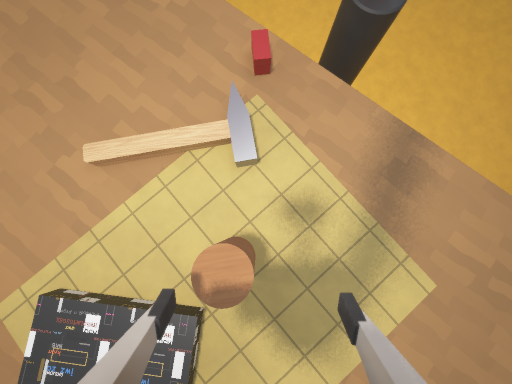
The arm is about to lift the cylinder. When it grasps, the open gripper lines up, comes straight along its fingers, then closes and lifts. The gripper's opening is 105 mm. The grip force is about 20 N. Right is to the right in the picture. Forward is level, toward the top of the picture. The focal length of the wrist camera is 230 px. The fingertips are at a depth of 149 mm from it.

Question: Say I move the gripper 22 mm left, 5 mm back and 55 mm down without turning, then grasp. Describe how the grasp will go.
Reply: It's held firmly, and lifts cleanly.

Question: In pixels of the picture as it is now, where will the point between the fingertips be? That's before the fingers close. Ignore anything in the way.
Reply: (231, 285)

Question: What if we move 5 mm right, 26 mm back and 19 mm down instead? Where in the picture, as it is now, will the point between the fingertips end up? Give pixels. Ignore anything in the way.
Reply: (264, 329)

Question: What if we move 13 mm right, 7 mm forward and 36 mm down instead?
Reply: (273, 276)
